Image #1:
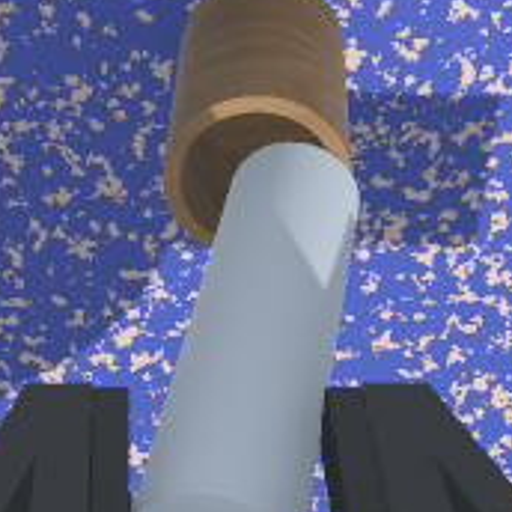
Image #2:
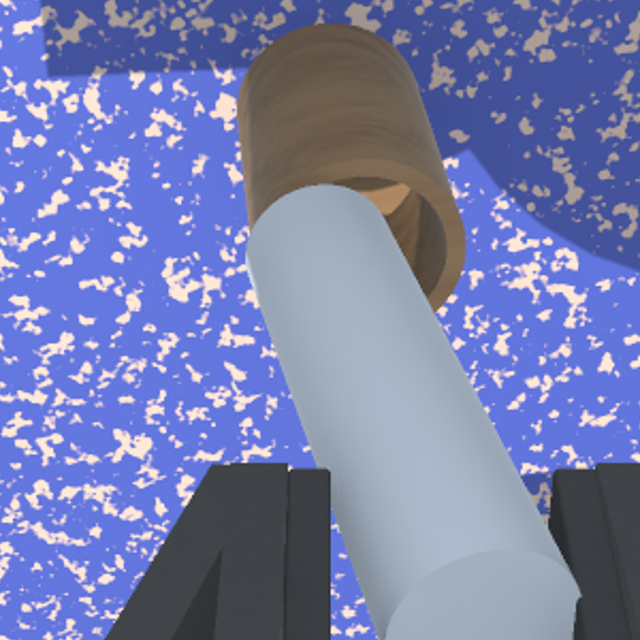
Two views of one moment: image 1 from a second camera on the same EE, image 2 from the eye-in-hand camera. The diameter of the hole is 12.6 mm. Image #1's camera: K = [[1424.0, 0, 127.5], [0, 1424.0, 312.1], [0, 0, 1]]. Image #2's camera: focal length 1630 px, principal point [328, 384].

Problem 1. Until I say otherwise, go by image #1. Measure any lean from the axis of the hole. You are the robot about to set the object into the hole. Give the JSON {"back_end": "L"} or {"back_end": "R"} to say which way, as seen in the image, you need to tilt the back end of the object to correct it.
{"back_end": "R"}
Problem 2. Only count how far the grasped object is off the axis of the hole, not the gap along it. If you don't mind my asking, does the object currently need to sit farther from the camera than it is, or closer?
closer
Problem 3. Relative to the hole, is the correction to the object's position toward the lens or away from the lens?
Toward the lens
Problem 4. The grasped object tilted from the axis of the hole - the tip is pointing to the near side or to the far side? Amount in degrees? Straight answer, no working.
Near side, 1 degree
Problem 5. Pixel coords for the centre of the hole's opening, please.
[256, 181]
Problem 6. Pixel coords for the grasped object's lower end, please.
[294, 198]
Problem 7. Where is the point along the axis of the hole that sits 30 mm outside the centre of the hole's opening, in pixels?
[247, 421]
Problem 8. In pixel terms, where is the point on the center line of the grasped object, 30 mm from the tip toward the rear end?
[236, 444]
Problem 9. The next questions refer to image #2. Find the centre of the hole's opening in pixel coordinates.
[359, 255]
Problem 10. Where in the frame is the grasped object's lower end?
[317, 251]
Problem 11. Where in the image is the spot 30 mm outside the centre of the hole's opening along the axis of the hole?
[418, 522]
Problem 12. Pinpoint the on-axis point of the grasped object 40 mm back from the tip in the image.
[483, 627]
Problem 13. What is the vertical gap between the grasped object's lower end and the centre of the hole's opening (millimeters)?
0.8 mm
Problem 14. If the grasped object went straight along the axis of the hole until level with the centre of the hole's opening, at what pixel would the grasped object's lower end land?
[316, 245]
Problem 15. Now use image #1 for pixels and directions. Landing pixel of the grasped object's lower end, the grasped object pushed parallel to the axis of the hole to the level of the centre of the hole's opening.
[294, 193]
